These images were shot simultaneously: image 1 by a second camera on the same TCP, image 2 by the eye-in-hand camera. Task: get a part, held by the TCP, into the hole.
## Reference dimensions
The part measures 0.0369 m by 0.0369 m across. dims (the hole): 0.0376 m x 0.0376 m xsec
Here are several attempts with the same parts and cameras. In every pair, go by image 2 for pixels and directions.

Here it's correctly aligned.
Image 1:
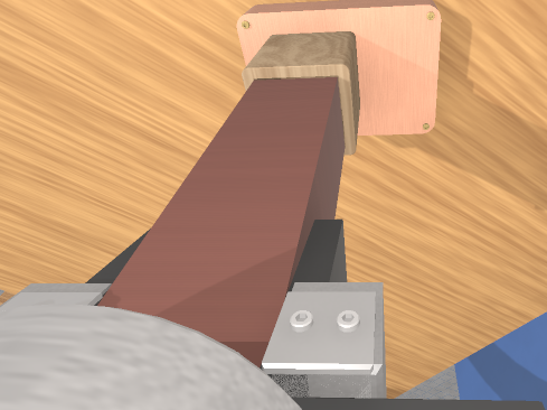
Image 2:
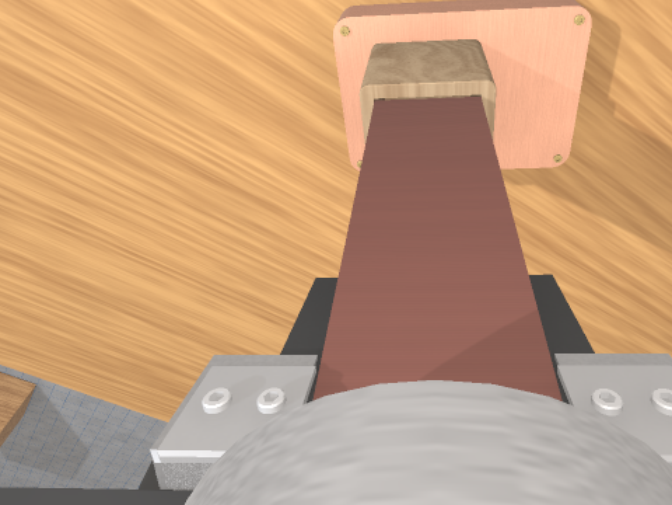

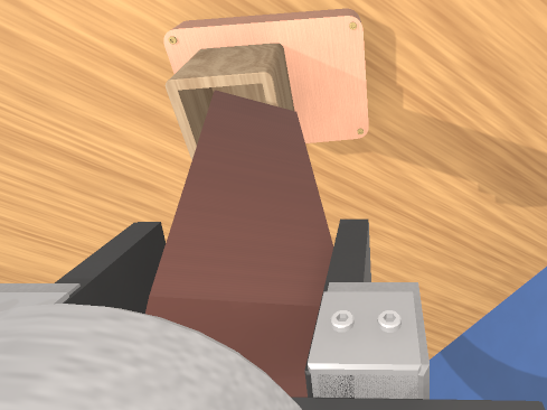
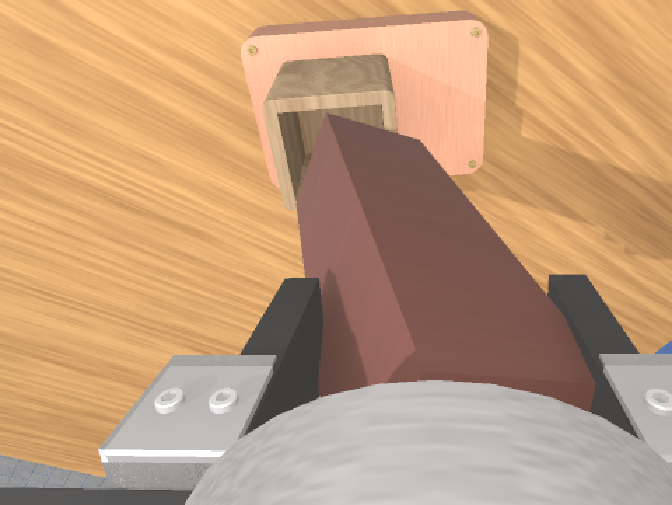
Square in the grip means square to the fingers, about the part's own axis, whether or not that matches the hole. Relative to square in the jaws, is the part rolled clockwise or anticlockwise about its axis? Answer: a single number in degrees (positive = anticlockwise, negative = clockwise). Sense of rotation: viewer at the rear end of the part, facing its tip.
-25
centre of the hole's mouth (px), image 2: (336, 154)
